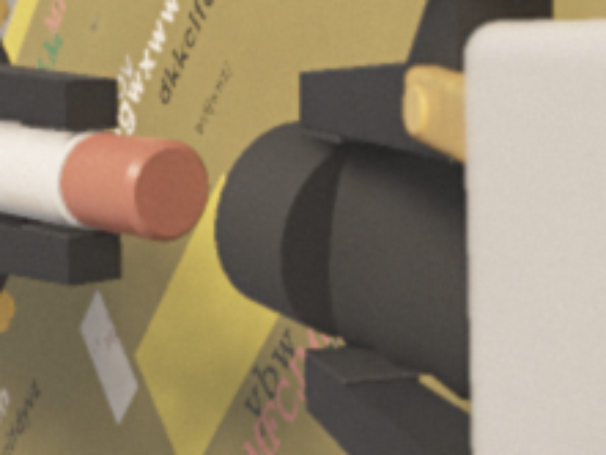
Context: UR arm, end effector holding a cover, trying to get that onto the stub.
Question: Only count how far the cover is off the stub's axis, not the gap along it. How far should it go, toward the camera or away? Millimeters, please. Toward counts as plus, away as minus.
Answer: +5.0 mm

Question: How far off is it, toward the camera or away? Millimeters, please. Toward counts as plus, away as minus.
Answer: -5.0 mm

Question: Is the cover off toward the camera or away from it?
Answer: away

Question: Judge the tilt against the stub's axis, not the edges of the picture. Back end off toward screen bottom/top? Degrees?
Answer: Toward screen bottom, 7°
